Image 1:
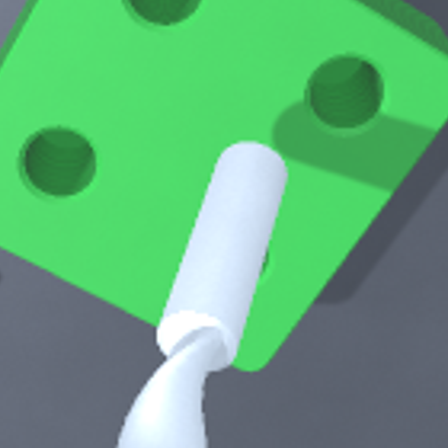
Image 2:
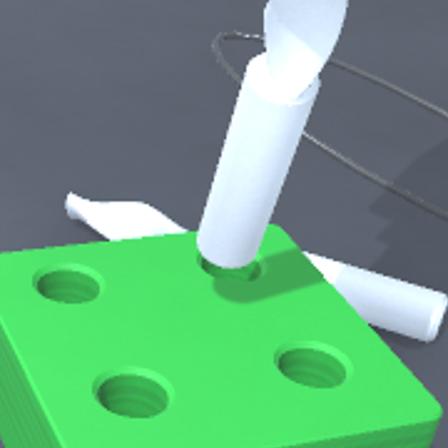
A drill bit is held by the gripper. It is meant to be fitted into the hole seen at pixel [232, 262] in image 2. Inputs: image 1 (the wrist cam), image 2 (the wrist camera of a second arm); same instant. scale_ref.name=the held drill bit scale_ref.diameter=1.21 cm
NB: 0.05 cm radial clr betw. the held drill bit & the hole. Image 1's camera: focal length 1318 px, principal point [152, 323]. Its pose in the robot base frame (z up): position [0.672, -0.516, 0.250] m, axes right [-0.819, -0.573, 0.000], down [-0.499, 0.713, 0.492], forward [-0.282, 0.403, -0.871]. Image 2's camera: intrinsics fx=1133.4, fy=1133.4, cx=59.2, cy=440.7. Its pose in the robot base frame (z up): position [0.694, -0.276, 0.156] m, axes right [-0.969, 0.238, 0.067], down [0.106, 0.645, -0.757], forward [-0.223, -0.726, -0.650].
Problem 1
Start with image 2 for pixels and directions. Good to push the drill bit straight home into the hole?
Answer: Not yet. Tilt the drill bit's tail end 5 degrees to the left and 20 degrees away from the viewer, pivoting on its leading end. Shift the drill bit 1.8 mm to the right and 18.9 mm away from the viewer. Then push it straight in.
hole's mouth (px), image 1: [347, 95]
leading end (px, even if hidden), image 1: [253, 167]
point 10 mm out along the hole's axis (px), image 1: [355, 115]
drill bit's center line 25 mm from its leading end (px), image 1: [222, 261]
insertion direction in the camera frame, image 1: [0.00, -0.49, 0.87]
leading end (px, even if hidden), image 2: [226, 247]
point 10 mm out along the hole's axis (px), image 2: [239, 221]
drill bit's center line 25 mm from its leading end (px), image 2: [256, 158]
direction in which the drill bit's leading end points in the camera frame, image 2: [-0.09, 0.48, 0.87]
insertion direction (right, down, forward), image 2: [-0.07, 0.76, 0.65]
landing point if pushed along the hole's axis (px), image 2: [214, 307]
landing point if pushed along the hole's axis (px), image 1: [248, 136]
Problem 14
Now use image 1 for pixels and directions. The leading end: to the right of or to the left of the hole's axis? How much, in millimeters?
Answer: left, 18.9 mm
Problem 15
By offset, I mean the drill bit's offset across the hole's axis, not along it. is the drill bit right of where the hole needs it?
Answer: no
